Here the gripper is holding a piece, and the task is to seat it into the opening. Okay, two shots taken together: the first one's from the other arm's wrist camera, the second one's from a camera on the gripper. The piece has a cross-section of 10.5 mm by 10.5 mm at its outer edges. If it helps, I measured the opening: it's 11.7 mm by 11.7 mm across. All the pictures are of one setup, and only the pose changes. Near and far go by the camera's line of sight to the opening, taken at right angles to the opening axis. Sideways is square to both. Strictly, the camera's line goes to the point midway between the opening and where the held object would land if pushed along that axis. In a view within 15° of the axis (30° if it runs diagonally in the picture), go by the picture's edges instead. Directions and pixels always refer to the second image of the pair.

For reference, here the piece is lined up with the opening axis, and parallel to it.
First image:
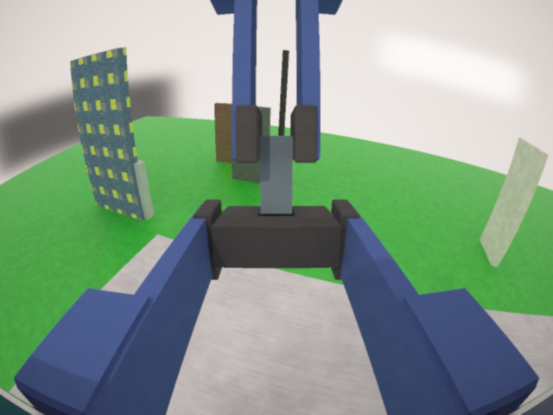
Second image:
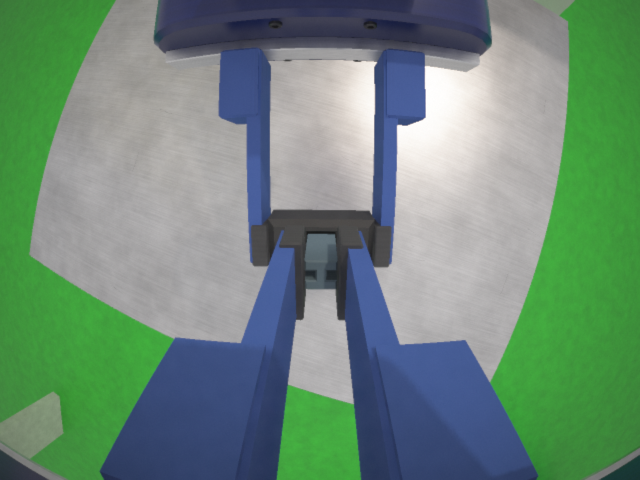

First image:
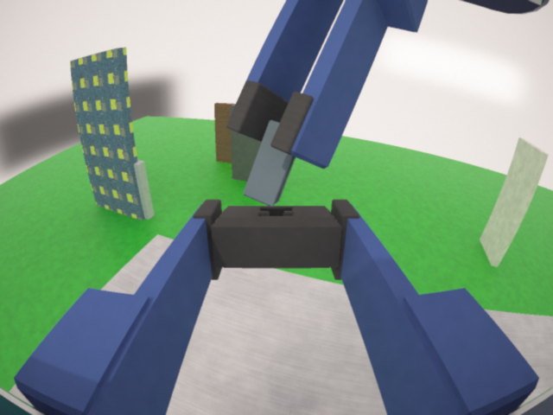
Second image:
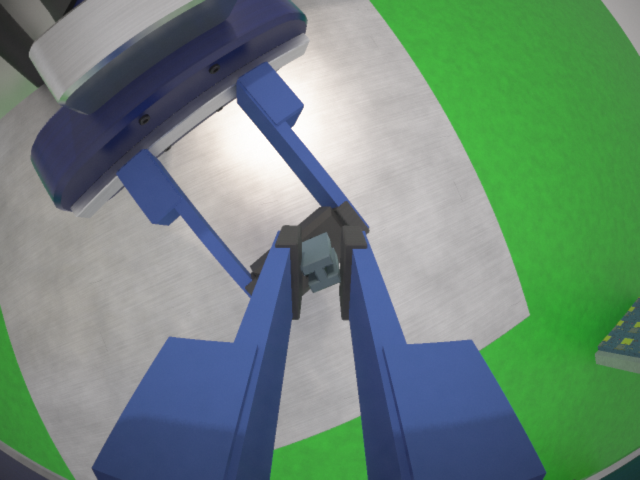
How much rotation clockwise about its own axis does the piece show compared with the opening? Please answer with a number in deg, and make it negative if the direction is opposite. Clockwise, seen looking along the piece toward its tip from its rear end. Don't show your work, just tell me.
13

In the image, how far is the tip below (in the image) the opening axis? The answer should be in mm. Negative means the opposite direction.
-5.4

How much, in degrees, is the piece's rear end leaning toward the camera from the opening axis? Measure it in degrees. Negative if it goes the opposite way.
10

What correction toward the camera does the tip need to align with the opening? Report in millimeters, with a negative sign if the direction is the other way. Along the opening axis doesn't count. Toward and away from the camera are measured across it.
0.6
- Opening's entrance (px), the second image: (309, 258)
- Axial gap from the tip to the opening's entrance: 4.8 mm

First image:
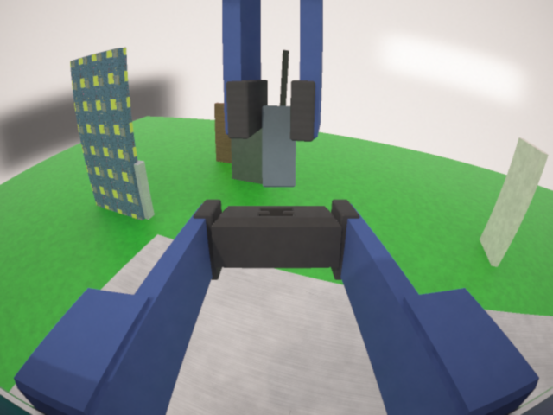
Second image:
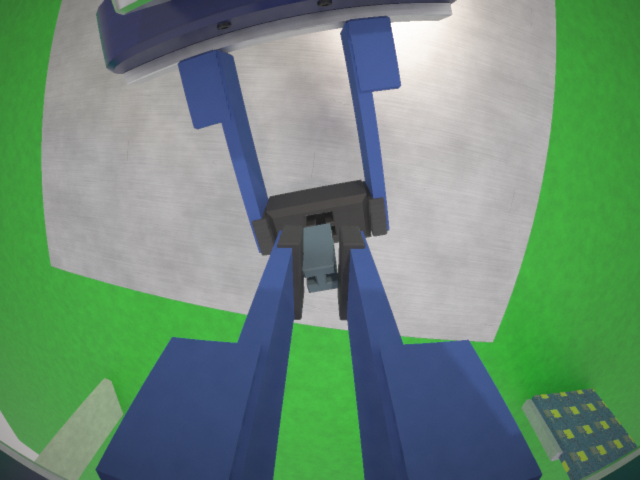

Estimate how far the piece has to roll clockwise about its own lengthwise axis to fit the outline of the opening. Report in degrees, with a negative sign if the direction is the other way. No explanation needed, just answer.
0

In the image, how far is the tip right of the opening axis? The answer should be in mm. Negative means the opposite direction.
-1.0

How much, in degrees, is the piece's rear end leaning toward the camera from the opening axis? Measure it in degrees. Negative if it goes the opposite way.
0

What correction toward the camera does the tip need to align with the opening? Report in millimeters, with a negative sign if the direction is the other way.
-1.6
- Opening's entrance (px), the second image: (320, 226)
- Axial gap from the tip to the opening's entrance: 9.7 mm

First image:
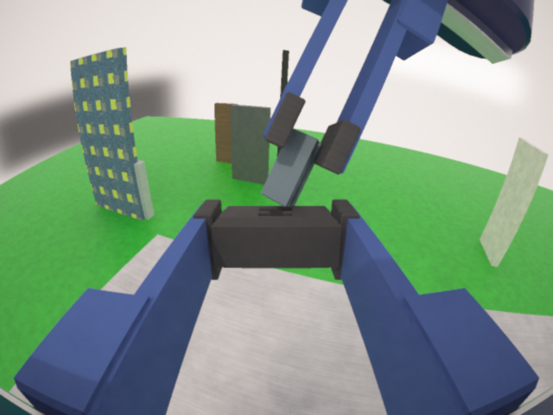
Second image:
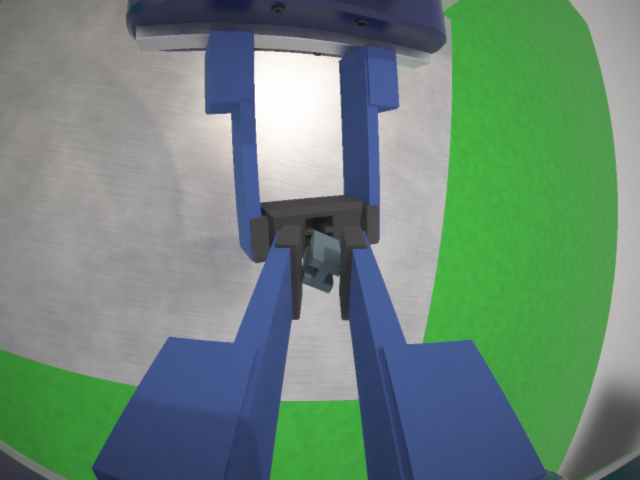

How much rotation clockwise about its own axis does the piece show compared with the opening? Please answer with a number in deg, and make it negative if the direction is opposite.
24

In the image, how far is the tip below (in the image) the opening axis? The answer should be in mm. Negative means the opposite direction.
4.3

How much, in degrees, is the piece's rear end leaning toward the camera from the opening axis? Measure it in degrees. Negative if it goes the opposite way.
19

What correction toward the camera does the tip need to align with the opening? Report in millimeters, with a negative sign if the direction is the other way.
2.9
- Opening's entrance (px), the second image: (319, 231)
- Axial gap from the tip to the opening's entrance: 2.8 mm
